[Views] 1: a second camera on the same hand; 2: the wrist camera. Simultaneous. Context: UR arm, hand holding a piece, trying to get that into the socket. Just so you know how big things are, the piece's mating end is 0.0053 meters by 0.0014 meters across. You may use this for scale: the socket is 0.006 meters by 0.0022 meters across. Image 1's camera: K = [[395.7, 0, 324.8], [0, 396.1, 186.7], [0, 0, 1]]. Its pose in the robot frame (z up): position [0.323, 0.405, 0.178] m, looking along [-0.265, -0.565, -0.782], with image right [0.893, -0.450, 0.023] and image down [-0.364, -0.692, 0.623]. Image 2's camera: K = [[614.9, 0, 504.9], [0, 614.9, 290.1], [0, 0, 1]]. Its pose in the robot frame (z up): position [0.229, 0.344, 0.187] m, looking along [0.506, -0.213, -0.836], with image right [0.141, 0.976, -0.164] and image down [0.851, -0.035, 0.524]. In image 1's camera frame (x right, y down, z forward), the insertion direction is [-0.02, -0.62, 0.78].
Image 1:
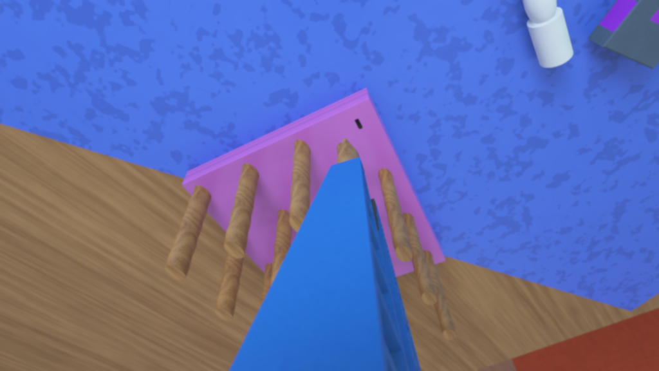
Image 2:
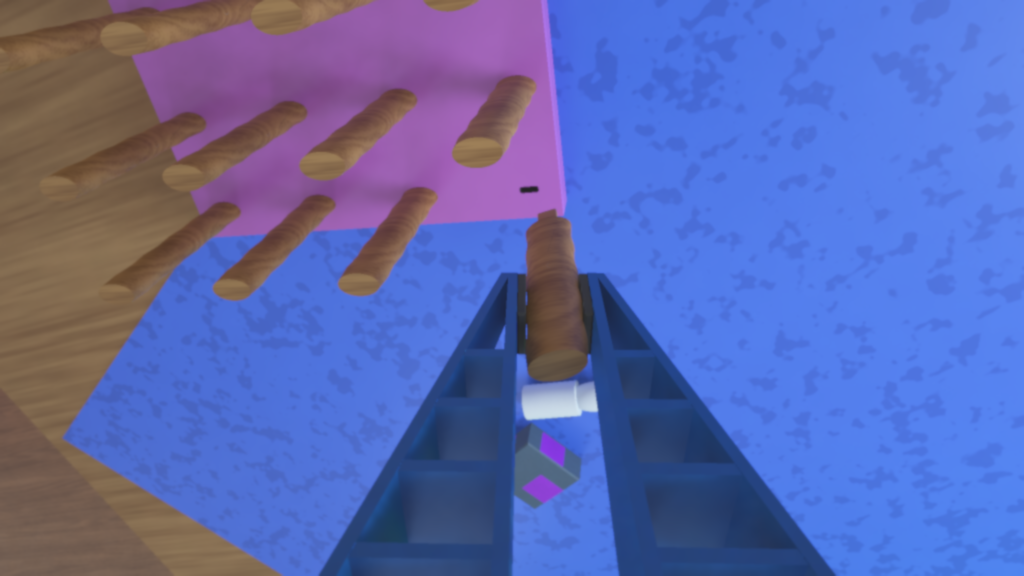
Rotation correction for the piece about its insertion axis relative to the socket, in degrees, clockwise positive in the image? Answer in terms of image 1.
+11
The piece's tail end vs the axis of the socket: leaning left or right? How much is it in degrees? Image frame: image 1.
2° left
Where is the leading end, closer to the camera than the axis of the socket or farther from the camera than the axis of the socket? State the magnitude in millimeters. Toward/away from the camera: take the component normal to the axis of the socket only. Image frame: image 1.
7.4 mm closer
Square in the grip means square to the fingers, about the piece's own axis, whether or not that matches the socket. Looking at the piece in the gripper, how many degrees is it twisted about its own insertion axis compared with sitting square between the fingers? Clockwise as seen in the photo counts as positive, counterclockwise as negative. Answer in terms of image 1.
-19°
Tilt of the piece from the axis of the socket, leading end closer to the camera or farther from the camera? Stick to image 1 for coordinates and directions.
farther
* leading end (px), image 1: [347, 142]
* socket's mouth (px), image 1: [358, 123]
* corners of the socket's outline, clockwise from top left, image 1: [354, 119], [358, 118], [363, 127], [359, 129]
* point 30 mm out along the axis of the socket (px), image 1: [365, 159]
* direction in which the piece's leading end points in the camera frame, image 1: [0.03, -0.52, 0.85]
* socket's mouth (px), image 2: [529, 189]
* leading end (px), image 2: [547, 213]
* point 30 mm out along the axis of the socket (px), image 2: [514, 233]
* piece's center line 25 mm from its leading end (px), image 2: [550, 258]
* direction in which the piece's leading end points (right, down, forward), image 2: [0.03, -0.52, 0.85]
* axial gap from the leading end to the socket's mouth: 26.4 mm
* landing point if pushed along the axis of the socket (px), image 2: [556, 176]
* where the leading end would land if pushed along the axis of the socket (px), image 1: [344, 112]
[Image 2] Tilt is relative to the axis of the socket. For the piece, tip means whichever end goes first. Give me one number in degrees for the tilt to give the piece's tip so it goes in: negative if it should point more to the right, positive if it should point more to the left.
-7°
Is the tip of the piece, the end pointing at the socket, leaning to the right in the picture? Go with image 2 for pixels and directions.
No
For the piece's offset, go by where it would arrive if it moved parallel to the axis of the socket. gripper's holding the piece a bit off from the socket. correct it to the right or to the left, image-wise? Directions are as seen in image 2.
to the left
